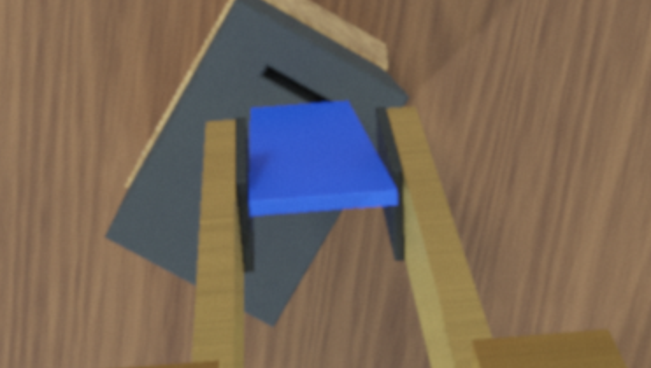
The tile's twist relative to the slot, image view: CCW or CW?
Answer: CCW
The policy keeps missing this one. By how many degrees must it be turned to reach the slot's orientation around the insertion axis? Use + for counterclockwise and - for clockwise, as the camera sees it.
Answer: -33.9°
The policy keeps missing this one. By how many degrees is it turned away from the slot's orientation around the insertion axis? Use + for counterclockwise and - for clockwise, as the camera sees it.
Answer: 33.9°
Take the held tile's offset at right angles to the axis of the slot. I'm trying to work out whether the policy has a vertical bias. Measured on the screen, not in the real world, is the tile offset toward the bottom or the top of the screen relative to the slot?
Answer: Bottom
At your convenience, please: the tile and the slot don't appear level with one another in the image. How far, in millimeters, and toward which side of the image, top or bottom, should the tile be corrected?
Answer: Toward the top, 2.3 mm
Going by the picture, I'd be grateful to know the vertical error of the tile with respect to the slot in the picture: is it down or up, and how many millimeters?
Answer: Down, 2.3 mm
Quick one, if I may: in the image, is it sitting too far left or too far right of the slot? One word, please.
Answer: left
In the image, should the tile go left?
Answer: No
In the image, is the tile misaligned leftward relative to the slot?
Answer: Yes
